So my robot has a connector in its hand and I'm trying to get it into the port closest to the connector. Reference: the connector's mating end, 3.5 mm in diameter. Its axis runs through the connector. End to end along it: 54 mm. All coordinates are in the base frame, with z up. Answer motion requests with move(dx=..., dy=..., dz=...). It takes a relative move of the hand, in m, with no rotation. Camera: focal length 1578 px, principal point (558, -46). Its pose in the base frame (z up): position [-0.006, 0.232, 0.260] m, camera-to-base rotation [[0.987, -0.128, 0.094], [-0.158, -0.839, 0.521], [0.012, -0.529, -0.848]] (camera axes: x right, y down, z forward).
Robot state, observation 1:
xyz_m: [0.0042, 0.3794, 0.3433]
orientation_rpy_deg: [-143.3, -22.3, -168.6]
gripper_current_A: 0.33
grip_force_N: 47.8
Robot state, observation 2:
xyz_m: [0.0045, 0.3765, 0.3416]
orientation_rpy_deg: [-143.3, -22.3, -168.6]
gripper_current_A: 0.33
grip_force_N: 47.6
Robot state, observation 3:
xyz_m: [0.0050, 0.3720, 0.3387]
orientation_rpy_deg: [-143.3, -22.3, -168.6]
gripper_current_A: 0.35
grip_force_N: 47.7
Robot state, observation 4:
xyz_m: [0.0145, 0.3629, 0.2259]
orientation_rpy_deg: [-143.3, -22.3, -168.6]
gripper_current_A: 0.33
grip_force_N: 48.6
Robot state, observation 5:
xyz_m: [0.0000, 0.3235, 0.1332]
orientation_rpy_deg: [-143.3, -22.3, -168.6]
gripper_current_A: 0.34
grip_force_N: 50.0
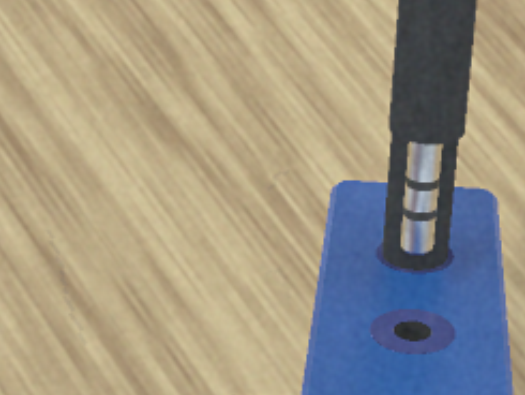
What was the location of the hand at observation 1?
[0.0042, 0.3794, 0.3433]
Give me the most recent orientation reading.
[-143.3, -22.3, -168.6]
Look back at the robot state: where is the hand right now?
[0.0000, 0.3235, 0.1332]
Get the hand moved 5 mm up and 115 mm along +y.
move(dx=0.0000, dy=0.1150, dz=0.0050)
